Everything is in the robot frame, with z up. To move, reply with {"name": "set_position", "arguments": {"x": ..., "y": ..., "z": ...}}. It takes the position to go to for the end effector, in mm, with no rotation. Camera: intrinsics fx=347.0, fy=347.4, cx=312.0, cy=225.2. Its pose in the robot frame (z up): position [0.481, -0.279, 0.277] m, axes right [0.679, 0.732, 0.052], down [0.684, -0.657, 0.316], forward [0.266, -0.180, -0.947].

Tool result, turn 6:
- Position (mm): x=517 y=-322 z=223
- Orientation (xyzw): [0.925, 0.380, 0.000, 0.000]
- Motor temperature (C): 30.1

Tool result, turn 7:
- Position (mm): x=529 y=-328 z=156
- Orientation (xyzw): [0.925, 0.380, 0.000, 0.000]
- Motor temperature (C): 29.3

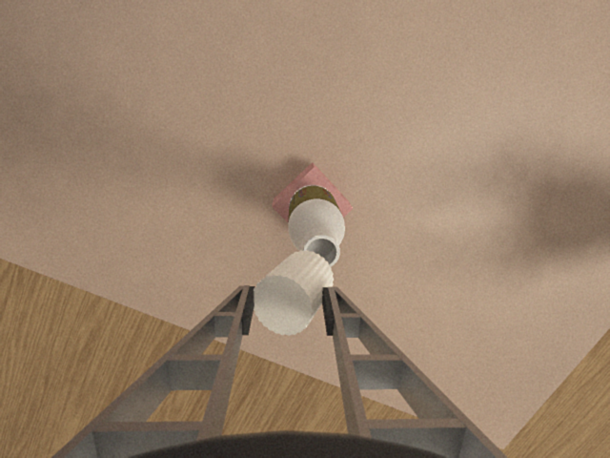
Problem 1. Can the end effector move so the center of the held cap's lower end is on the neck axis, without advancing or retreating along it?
{"name": "set_position", "arguments": {"x": 534, "y": -322, "z": 156}}
